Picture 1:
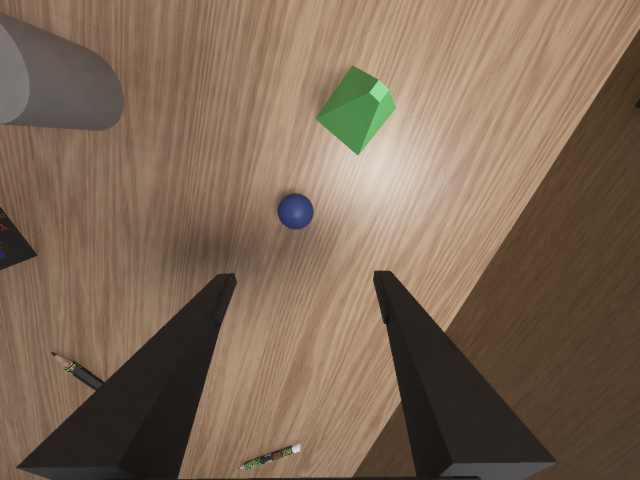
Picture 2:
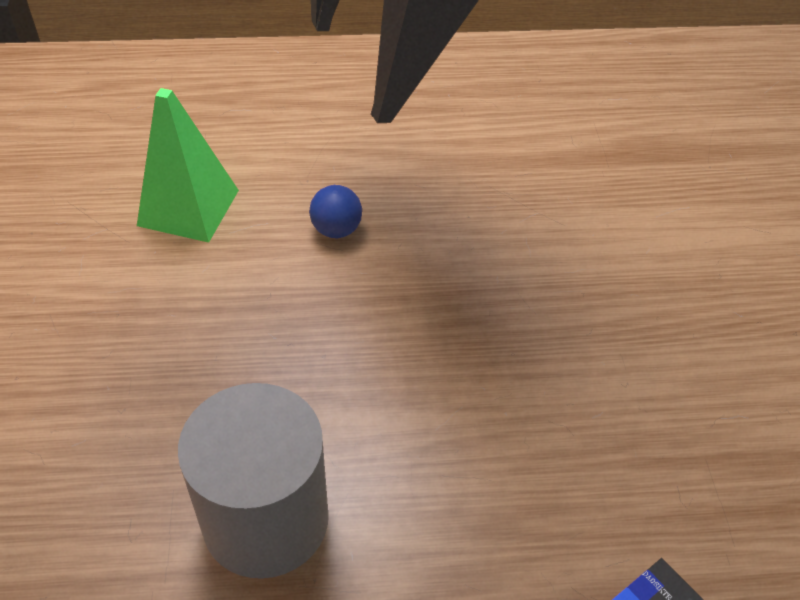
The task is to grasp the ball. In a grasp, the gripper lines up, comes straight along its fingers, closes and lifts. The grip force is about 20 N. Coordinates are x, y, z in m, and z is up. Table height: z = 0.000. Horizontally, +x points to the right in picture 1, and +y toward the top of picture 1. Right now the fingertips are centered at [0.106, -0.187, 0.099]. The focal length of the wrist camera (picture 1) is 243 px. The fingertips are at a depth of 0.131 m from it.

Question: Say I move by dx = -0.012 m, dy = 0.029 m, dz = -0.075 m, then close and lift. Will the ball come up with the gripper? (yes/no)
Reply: no
